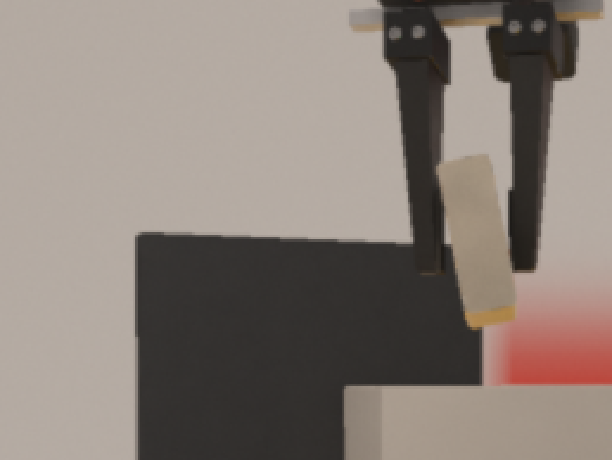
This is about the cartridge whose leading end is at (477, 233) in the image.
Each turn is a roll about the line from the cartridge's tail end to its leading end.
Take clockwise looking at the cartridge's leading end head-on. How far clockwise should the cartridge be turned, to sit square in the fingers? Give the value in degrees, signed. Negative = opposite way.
10.5
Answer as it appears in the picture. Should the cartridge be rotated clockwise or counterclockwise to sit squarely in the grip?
clockwise
